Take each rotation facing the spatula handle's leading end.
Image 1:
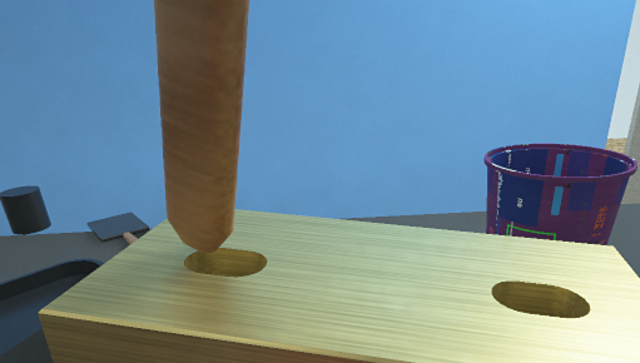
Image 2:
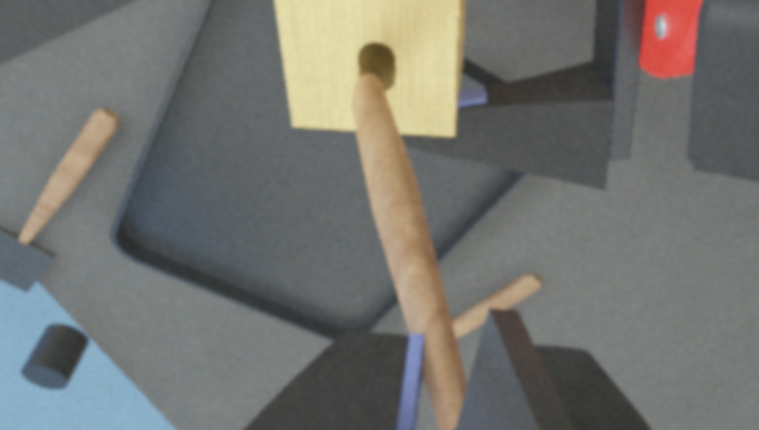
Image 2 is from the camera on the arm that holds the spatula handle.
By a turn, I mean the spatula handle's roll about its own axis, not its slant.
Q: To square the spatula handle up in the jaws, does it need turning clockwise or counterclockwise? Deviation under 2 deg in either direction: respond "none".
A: clockwise
